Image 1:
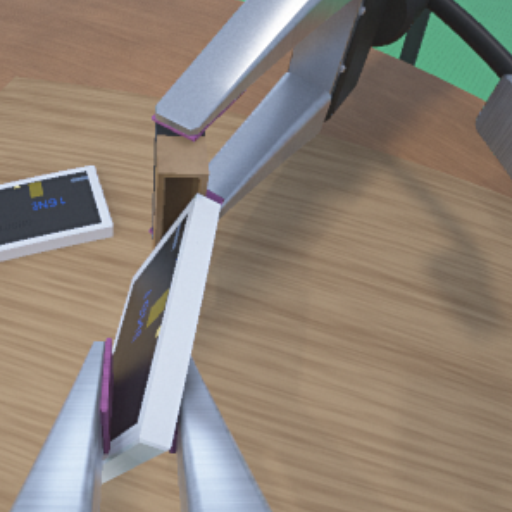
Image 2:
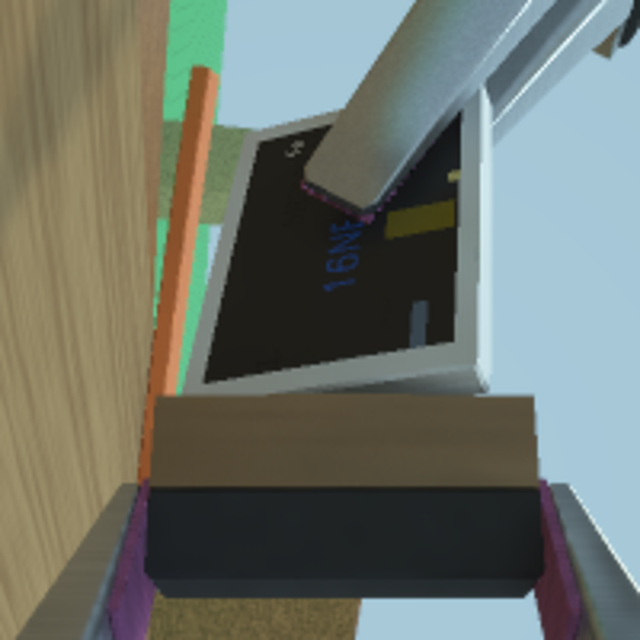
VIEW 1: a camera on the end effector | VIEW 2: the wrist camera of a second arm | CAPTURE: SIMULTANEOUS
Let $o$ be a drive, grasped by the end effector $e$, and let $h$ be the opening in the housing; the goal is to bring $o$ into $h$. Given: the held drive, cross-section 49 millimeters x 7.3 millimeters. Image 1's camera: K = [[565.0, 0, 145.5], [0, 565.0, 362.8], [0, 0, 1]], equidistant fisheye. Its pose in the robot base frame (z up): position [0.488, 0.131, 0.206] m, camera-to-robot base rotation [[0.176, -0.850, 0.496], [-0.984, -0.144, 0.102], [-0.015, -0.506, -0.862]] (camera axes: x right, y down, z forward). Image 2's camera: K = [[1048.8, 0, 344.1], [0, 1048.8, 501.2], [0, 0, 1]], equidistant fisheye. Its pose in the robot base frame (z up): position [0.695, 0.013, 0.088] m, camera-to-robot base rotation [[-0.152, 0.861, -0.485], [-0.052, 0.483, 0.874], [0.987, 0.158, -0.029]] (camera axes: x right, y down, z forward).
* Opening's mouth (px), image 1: x=177, y=232
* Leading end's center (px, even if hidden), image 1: x=172, y=243
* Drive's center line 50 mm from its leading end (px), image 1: x=135, y=389
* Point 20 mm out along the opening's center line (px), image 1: x=180, y=290
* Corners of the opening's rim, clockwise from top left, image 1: x=165, y=178, x=200, y=179, x=186, y=274, x=160, y=274
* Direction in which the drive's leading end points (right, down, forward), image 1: [0.22, -0.87, 0.44]
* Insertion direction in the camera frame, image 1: [-0.01, -0.93, 0.36]
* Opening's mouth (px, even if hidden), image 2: x=344, y=412
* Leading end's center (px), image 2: x=327, y=403
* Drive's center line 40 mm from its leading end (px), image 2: x=351, y=224
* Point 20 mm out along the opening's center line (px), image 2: x=344, y=296
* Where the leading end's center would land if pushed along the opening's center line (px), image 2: x=327, y=416
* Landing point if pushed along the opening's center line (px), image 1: x=172, y=237

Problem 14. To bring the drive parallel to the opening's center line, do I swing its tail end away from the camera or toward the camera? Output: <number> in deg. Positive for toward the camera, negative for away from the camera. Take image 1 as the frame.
-7

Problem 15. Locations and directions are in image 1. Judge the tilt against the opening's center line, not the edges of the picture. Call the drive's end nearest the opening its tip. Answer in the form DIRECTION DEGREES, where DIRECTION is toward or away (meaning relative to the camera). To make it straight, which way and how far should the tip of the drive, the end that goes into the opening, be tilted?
toward 7

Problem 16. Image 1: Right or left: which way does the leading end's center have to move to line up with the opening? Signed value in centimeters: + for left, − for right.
-0.17

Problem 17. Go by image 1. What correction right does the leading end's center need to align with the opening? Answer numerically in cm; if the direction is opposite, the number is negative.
+0.17

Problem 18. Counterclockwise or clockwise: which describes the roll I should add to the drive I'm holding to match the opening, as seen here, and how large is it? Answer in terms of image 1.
Counterclockwise, 21°.

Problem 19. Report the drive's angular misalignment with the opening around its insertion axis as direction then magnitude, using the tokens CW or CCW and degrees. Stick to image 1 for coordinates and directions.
CW 21

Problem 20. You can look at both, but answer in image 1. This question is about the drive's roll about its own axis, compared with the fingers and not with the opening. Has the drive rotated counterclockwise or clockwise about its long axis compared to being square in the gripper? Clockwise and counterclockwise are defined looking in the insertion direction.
Clockwise

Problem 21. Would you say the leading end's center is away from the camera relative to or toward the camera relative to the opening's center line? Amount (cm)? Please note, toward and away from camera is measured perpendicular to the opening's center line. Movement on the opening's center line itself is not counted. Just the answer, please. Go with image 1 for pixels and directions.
Away, 0.25 cm

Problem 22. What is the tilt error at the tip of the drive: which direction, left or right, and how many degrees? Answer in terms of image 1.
Right, 13°

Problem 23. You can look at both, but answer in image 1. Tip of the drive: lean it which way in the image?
Left

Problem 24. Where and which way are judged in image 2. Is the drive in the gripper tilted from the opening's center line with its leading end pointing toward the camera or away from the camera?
Toward

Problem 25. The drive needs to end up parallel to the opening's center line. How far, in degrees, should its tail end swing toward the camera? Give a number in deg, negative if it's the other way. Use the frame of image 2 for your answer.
+13

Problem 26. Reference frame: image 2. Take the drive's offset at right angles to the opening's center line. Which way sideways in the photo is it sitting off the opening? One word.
left
